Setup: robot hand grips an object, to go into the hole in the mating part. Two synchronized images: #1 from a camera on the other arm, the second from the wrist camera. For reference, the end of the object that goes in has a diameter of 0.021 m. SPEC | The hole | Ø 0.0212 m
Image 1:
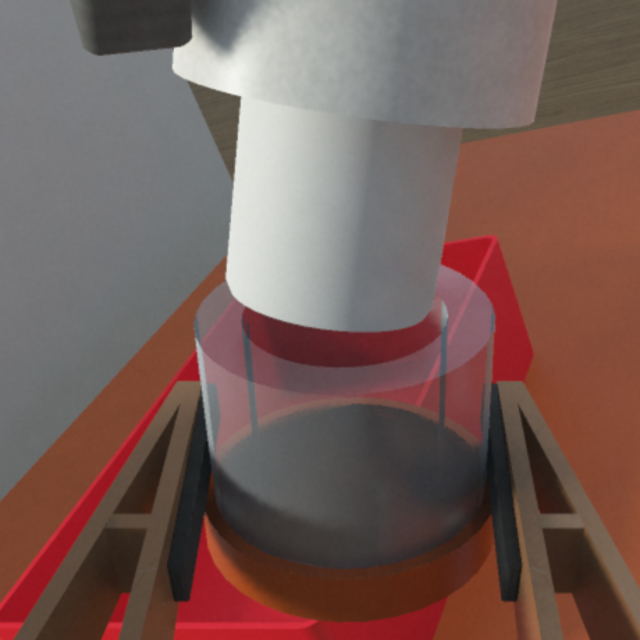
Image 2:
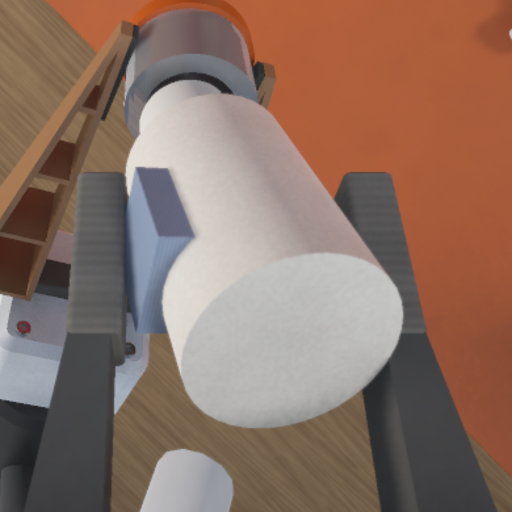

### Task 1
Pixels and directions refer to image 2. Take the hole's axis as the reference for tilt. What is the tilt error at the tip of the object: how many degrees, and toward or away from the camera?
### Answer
6° away from the camera
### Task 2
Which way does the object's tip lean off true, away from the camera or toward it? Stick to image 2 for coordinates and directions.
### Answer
Away
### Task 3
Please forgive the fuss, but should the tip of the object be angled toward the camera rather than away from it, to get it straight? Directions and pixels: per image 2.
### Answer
Yes
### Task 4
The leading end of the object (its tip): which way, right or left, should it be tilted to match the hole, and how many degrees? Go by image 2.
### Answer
Right, 12°
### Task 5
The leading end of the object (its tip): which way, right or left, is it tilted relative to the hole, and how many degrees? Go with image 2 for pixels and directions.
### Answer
Left, 12°
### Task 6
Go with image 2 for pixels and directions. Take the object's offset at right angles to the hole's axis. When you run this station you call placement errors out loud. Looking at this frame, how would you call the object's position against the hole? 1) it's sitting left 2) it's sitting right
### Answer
1
